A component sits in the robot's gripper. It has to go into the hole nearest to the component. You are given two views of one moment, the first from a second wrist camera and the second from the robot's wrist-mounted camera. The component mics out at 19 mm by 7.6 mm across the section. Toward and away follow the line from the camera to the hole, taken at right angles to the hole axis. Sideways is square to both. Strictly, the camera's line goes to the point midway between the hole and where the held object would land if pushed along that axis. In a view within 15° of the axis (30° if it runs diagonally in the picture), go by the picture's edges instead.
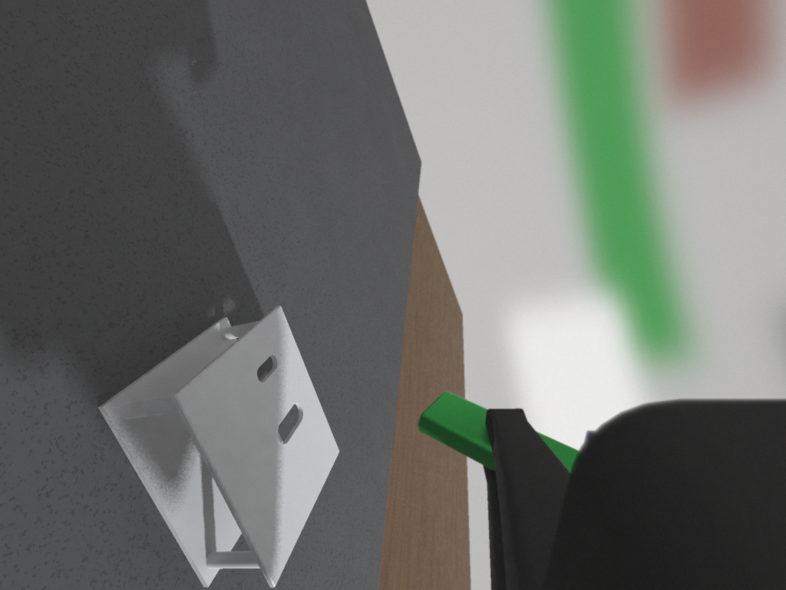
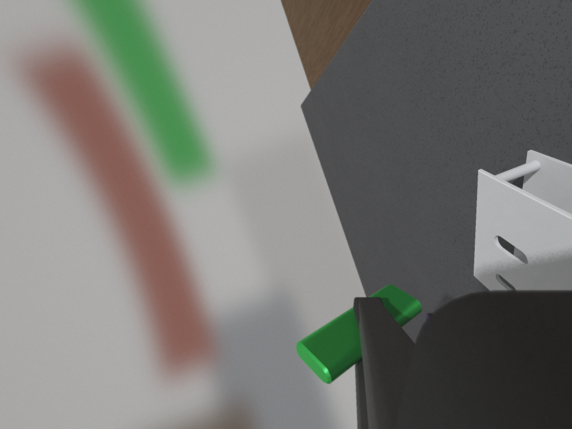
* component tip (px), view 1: [432, 409]
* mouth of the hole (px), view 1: [291, 422]
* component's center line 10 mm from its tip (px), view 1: [458, 422]
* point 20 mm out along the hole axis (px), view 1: [338, 416]
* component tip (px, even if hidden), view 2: [404, 297]
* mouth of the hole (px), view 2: [510, 250]
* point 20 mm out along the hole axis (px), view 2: [471, 265]
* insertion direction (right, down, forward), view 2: [0.93, -0.35, 0.04]
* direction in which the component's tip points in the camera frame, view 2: [0.79, -0.27, 0.55]
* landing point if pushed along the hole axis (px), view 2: [514, 253]
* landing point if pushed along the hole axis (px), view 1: [287, 426]
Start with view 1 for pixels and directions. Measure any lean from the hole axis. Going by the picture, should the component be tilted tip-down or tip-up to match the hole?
tip-down
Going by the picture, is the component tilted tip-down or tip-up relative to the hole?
tip-up
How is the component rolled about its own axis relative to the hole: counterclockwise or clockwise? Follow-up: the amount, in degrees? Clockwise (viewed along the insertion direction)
0°
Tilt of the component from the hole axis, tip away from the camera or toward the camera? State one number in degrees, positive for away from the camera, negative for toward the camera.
12
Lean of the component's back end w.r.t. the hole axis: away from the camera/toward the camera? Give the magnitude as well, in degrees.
toward, 12°
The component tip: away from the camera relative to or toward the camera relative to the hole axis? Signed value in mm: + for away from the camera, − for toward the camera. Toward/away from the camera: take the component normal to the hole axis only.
-2.3
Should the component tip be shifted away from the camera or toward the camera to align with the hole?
away
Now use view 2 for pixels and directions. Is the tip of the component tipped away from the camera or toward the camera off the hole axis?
away
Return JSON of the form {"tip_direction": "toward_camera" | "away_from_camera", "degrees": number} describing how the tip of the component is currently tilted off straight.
{"tip_direction": "away_from_camera", "degrees": 30}
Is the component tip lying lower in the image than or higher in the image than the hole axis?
lower
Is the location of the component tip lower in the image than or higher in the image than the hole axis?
lower
